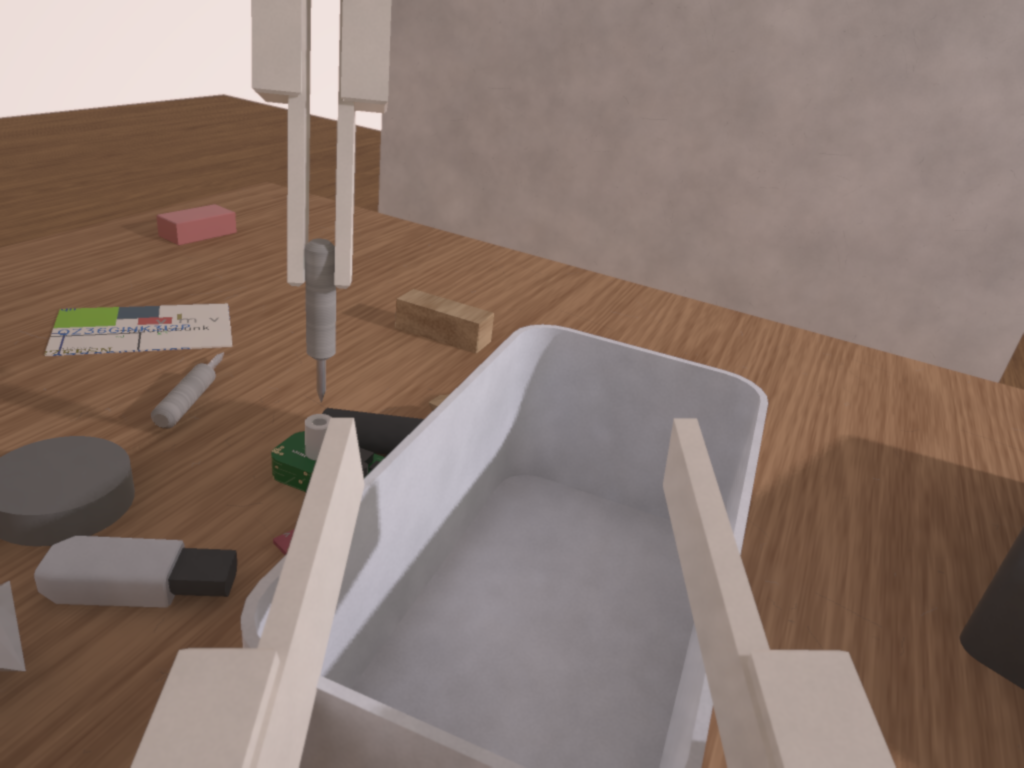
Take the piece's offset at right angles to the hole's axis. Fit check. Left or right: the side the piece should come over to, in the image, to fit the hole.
Left
